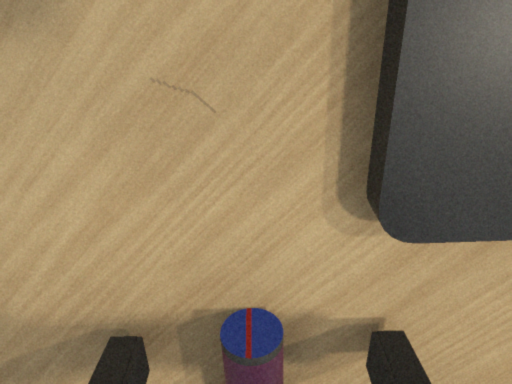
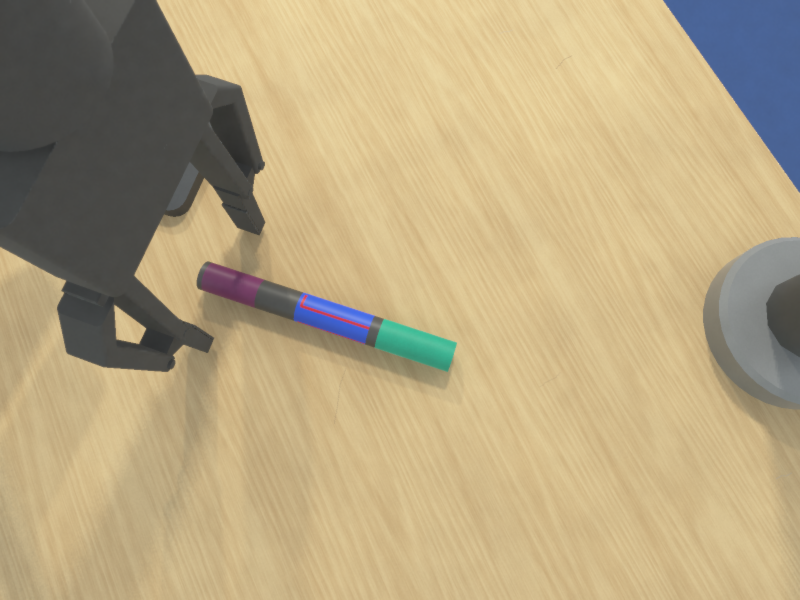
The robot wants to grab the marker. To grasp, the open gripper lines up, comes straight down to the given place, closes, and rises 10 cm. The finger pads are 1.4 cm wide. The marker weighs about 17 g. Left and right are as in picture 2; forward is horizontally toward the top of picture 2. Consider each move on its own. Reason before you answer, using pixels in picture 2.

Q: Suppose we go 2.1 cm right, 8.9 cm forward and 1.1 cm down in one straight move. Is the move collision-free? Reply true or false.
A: Path of the gripper's tip: (226, 281) to (276, 143)
Height above the table: 0.5 cm to -0.6 cm
After 2.2 cm, a finger hits the marker at (202, 289).
Answer: false

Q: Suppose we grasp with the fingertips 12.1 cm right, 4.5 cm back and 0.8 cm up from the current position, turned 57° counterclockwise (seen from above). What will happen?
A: Open fingertips: (414, 315) and (488, 409)
Their height above the table: 1.2 cm
Way in: clear.
The fingers overlap it by 0.4 cm from their tips.
They meet a corner or a slope.
That's too steep for friction to hold.
Answer: It slips out as the fingers close.

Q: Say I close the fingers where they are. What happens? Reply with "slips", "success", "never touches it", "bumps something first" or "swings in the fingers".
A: Open fingertips: (202, 333) and (248, 231)
Their height above the table: 0.5 cm
Way in: clear.
The fingers overlap it by 1.1 cm from their tips.
Width at the pads: 1.5 cm
Once gripped, the pads press on it head-on.
Weight: about 17 g
Center of mass: (326, 315), 5.9 cm horizontally from the middle of where it's gripped
The pads can hold that.
Answer: success

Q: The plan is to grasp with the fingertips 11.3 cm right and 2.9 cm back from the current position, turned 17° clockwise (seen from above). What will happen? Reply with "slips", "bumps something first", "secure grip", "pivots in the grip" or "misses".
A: Open fingertips: (400, 379) and (467, 289)
Their height above the table: 0.5 cm
Way in: clear.
The fingers overlap it by 1.2 cm from their tips.
Width at the pads: 2.2 cm
Once gripped, the pads press on it head-on.
Weight: about 17 g
Center of mass: (326, 315), 5.4 cm horizontally from the middle of where it's gripped
The pads can hold that.
Answer: secure grip

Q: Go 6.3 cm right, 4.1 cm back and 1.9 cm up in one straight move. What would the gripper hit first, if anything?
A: Path of the gripper's tip: (226, 281) to (336, 349)
Height above the table: 0.5 cm to 2.4 cm
Nothing is in the way.
Answer: Nothing

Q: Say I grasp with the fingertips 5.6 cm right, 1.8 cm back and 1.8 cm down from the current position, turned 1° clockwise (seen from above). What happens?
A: Open fingertips: (311, 371) and (352, 272)
Their height above the table: -1.3 cm
Way in: a finger hits the table at (340, 261).
Answer: A finger hits the table on the way in.

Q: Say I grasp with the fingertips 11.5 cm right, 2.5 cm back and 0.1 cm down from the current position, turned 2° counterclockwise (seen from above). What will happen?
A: Open fingertips: (422, 382) and (454, 275)
Their height above the table: 0.4 cm
Way in: clear.
The fingers overlap it by 1.2 cm from their tips.
Width at the pads: 1.7 cm
Once gripped, the pads press on it head-on.
Weight: about 17 g
Center of mass: (326, 315), 5.9 cm horizontally from the middle of where it's gripped
The pads can hold that.
Answer: It's held firmly, and lifts cleanly.

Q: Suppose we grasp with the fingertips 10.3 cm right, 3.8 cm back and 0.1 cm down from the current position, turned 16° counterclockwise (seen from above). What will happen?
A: Open fingertips: (413, 409) and (420, 295)
Their height above the table: 0.4 cm
Way in: clear.
The fingers overlap it by 1.2 cm from their tips.
Width at the pads: 1.9 cm
Once gripped, the pads press on it head-on.
Weight: about 17 g
Center of mass: (326, 315), 5.1 cm horizontally from the middle of where it's gripped
The pads can hold that.
Answer: It's held firmly, and lifts cleanly.
